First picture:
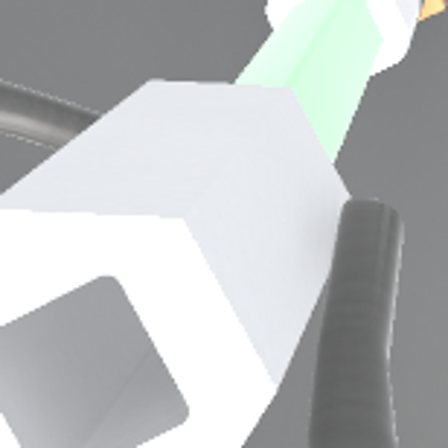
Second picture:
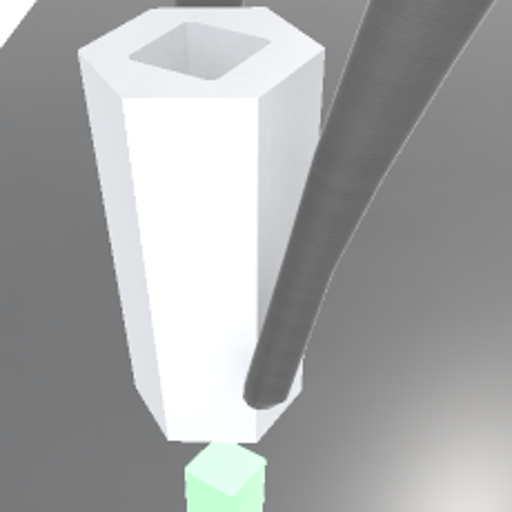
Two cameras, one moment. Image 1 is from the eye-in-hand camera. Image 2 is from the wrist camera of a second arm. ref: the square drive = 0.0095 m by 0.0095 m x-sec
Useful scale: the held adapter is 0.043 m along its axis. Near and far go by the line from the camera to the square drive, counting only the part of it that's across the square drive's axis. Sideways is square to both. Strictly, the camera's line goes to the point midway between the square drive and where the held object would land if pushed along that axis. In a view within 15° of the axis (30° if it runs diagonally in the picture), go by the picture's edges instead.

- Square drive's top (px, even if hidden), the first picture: (255, 166)
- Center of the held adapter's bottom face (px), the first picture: (218, 201)
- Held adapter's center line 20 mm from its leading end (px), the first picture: (164, 271)
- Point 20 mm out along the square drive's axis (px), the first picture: (217, 232)
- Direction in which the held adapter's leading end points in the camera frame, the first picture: [0.01, -0.11, 0.99]
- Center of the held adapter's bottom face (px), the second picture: (217, 390)
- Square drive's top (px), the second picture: (225, 465)
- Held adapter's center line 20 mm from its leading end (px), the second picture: (211, 264)
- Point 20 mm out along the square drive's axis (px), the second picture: (225, 364)
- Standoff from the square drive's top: 16 mm
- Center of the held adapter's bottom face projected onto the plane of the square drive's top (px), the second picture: (218, 470)
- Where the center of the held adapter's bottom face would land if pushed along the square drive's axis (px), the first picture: (249, 150)

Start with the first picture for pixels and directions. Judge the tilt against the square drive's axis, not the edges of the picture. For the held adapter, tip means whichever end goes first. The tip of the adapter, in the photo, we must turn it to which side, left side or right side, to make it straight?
left

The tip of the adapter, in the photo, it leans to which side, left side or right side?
right

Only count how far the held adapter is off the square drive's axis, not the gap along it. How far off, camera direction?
1 mm too close to the camera.

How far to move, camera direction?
1 mm away from the camera.

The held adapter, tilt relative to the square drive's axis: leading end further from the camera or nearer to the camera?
Further

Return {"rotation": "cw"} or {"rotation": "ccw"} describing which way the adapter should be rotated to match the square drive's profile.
{"rotation": "cw"}

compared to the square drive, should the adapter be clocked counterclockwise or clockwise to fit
clockwise

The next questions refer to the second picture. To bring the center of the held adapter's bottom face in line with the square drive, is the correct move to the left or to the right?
Right

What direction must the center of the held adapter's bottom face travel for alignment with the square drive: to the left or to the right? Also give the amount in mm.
Right, 1 mm
